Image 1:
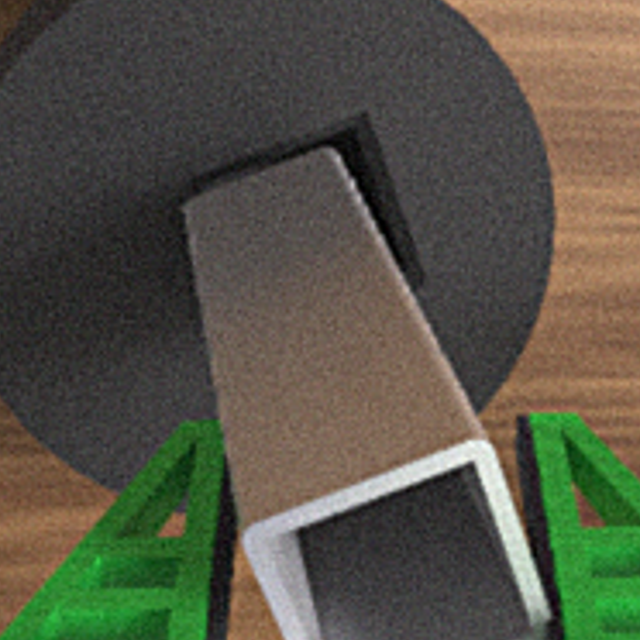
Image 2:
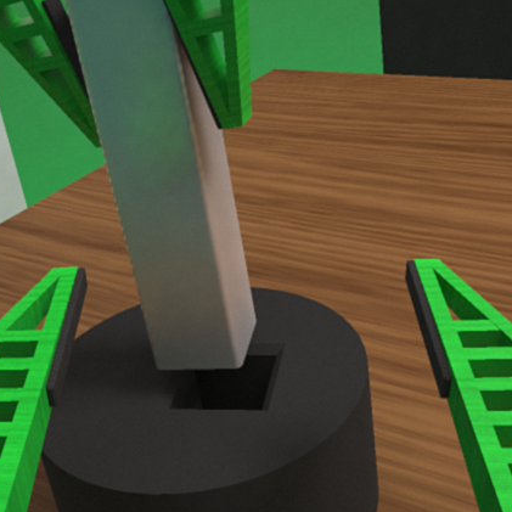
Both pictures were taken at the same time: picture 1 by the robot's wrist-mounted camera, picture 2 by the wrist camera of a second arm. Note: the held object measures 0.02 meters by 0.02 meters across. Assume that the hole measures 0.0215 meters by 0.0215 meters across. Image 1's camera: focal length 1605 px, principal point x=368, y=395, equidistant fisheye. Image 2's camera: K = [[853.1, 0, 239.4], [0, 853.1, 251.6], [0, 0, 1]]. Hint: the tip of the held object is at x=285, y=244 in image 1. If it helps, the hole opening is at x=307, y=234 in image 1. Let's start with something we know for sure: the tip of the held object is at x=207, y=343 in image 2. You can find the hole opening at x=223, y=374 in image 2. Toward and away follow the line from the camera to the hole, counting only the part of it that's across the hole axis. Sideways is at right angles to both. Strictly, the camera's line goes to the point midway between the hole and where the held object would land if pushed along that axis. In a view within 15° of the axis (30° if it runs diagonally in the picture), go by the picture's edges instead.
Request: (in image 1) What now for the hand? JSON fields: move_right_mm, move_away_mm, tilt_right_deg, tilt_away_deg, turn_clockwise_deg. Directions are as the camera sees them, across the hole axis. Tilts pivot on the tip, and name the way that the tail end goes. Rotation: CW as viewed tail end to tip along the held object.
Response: {"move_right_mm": 3.0, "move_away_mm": 2.5, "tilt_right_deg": 1, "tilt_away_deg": 0, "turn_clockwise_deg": 0}
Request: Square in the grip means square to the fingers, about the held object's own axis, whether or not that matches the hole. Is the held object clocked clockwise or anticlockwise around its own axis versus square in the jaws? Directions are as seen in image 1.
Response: Anticlockwise
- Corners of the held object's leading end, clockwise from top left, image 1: x=180, y=202, x=333, y=143, x=385, y=285, x=238, y=342
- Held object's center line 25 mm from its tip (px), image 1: x=309, y=316
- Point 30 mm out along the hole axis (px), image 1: x=345, y=315
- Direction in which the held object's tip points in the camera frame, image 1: [-0.16, -0.40, 0.90]
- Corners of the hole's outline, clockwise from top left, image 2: x=190, y=348, x=275, y=348, x=260, y=404, x=166, y=403
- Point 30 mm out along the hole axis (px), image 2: x=202, y=261
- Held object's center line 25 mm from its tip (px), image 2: x=187, y=248
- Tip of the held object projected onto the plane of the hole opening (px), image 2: x=212, y=368
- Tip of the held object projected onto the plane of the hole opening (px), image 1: x=277, y=227
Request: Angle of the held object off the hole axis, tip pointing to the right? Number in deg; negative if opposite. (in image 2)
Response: +1
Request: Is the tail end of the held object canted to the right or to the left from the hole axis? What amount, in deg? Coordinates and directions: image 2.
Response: Left, 1°
